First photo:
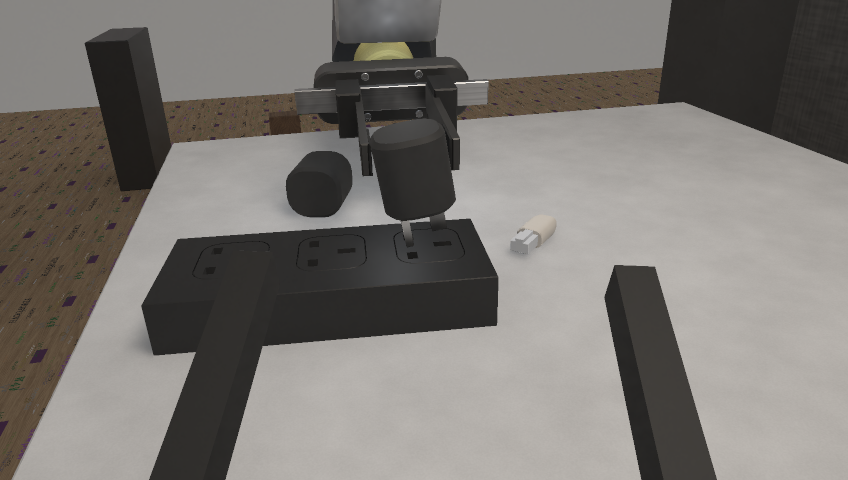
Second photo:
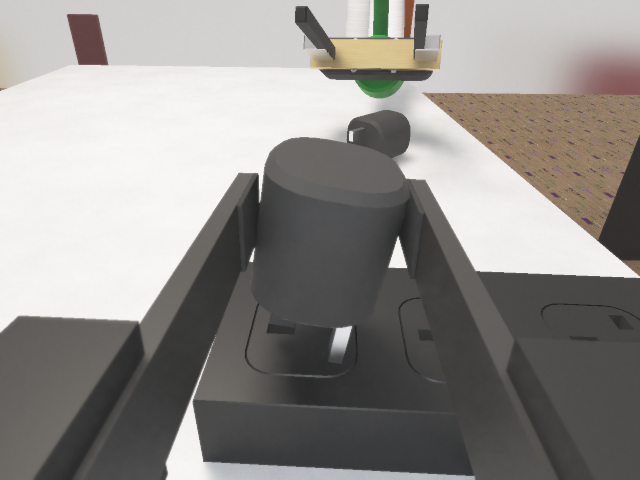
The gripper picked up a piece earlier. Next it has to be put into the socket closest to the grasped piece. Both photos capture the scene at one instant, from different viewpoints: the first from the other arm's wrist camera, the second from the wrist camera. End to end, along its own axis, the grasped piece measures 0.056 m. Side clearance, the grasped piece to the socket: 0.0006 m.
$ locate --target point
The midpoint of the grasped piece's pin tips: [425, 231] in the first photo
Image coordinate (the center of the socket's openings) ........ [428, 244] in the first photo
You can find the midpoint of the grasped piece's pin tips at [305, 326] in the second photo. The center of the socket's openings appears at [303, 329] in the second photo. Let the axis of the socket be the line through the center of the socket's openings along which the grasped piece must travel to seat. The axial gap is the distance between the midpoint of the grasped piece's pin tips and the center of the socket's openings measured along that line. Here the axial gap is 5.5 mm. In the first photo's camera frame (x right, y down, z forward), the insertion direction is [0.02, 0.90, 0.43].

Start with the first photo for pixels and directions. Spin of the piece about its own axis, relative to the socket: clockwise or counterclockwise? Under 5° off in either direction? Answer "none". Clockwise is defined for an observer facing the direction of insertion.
none

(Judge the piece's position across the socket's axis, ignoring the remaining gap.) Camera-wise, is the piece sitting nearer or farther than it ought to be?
farther

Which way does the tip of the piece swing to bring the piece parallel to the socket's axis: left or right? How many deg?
left, 9°

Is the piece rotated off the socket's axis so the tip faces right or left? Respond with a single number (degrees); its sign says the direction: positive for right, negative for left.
9

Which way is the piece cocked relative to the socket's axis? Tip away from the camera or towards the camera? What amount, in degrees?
away, 1°
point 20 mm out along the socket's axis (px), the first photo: [427, 209]
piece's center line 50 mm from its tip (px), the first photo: [407, 141]
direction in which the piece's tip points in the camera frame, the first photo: [0.17, 0.88, 0.44]
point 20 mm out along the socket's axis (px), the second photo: [303, 280]
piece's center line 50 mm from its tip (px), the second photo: [335, 182]
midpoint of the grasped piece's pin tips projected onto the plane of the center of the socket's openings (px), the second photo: [305, 339]
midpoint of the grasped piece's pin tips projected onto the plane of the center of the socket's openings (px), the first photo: [425, 241]

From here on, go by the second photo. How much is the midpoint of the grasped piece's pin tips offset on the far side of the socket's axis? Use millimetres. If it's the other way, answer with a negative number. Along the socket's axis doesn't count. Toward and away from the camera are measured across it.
-4.7

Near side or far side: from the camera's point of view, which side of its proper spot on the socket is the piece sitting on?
Near side
